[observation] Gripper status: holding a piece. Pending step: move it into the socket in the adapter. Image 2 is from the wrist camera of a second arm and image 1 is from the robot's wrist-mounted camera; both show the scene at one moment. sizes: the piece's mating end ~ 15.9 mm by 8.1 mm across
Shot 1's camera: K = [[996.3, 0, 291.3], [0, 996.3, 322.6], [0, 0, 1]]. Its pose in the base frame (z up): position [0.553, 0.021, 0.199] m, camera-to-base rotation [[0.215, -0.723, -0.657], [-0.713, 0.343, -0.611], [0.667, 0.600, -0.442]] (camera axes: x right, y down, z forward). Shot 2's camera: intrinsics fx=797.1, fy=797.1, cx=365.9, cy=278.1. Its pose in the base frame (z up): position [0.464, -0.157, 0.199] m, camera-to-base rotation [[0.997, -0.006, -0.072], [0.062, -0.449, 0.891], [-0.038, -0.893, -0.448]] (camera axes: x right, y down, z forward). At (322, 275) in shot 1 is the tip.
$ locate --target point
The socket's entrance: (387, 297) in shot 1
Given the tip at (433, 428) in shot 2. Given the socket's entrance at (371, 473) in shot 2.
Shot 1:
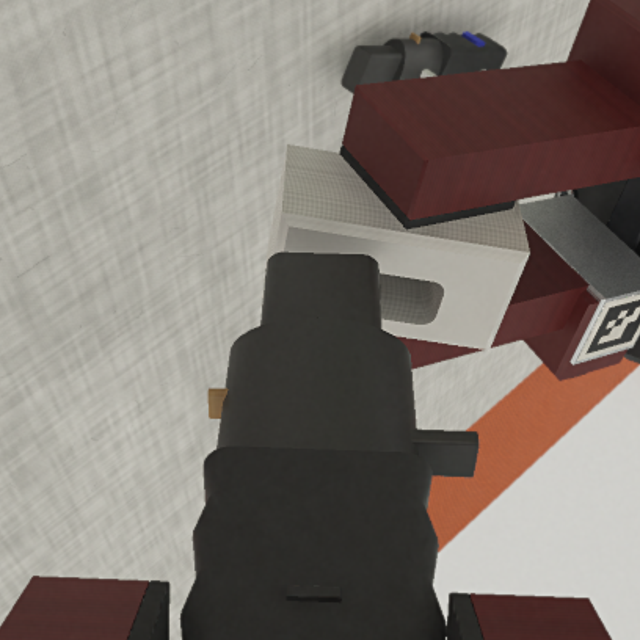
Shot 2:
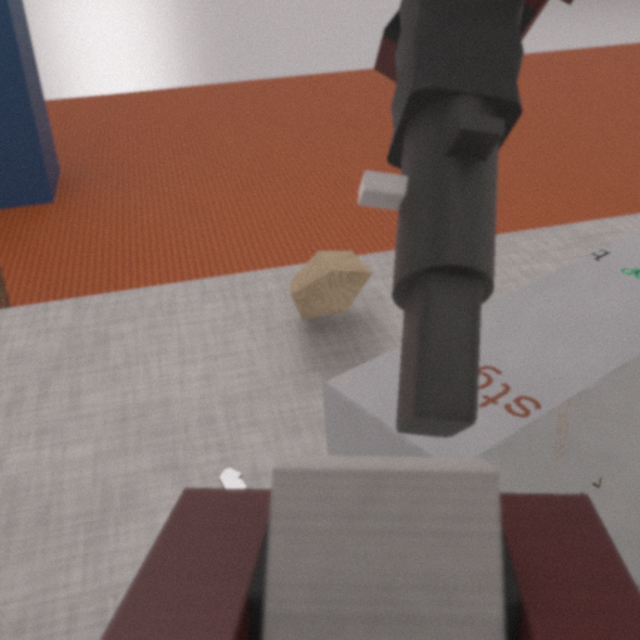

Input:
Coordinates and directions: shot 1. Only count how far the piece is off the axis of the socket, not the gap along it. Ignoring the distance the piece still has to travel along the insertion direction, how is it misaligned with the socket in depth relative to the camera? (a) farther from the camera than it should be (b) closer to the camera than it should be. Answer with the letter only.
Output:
b

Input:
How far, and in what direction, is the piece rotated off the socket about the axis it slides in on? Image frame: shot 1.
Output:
9 degrees counterclockwise

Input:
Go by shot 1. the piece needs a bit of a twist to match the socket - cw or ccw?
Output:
cw

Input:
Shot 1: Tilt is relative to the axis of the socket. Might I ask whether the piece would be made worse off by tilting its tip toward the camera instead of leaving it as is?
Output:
No

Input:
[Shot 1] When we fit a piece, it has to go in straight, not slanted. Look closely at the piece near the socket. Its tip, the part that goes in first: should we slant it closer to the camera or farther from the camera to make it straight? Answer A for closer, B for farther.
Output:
A

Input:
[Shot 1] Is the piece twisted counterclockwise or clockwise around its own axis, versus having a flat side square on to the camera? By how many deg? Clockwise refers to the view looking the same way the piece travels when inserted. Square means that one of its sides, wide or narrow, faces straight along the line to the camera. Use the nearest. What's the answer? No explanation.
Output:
0°
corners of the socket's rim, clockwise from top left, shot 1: (339, 266), (447, 284), (432, 326), (328, 310)
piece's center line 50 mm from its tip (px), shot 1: (314, 552)
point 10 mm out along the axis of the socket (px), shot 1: (389, 341)
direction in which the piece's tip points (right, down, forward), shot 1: [0.04, -0.61, 0.79]
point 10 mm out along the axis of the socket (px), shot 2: (373, 386)
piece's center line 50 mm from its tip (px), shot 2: (452, 96)
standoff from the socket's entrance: 6.9 mm
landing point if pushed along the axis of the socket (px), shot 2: (434, 482)
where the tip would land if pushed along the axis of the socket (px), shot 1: (323, 246)

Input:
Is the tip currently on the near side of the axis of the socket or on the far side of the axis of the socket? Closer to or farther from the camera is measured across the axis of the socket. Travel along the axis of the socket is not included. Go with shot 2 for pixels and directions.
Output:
far side

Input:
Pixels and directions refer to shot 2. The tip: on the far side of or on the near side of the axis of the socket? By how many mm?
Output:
far side, 11.8 mm
